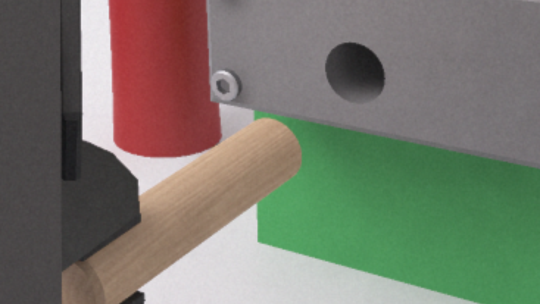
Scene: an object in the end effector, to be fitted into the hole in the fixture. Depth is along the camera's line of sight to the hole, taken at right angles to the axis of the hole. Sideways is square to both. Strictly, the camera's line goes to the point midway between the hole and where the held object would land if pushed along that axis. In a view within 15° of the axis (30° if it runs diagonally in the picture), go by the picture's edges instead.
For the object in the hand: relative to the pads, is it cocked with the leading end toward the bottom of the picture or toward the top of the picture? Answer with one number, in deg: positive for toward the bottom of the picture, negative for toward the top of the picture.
-2
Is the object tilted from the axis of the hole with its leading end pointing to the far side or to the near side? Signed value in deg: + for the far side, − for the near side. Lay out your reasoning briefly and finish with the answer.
If it were straight, the object would be seen about 38° from end-on
It's seen about 40° from end-on
Its back end leans 40 - 38 = 2° to the far side, so its leading end points to the near side
Answer: -2
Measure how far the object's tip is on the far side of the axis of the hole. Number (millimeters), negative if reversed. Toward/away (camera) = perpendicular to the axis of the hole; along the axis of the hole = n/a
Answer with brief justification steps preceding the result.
Leading end at [275, 147], hole at [354, 73]
Gap along the axis ≈ 21.1 mm
Pushed straight in, it lands at [331, 108]
Its miss has a component of 39.6 px to the far side
Scale that way ≈ 4.45 px/mm
Offset = 39.6 / 4.45 = 8.9 mm
Answer: +8.9
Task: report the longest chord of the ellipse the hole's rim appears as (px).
66 px
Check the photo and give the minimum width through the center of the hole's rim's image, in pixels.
55 px
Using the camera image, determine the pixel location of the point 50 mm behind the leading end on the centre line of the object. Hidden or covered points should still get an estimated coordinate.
[100, 267]
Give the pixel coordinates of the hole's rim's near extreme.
[377, 57]
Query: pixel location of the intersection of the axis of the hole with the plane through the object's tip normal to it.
[299, 110]
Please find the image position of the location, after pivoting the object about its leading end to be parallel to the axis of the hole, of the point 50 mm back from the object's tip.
[108, 264]
